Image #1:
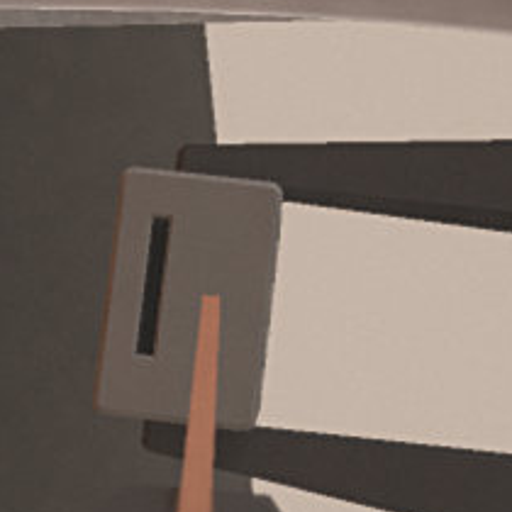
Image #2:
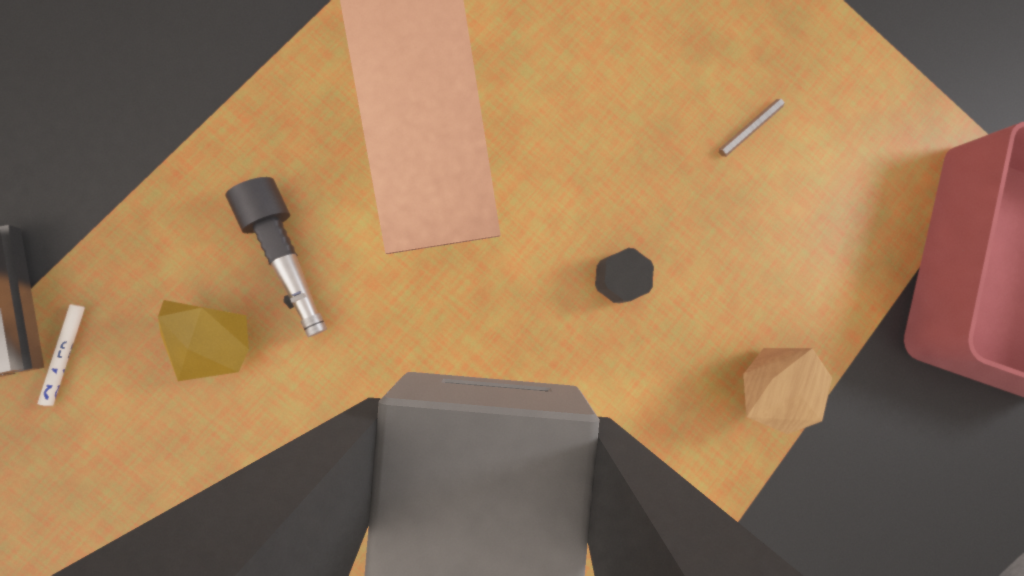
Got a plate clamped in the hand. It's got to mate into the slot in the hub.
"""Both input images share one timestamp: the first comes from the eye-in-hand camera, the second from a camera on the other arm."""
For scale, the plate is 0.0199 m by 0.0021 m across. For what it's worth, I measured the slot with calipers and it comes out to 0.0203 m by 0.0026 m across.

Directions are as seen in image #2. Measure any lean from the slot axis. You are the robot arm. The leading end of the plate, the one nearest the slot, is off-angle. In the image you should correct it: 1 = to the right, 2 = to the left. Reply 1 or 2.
2
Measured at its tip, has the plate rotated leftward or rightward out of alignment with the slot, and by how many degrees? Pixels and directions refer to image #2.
Rightward, 14°
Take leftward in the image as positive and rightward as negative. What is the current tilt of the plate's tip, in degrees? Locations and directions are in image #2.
-14°
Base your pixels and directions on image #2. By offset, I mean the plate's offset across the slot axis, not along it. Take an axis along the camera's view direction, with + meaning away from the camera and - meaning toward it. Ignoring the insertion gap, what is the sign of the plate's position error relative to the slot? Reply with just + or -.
-
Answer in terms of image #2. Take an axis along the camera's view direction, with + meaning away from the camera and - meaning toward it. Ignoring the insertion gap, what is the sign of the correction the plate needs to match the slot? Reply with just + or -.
+
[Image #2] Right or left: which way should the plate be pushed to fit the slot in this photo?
It should be pushed to the right.
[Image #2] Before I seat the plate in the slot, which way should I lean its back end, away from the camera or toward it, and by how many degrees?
Away from the camera, by 3 degrees.
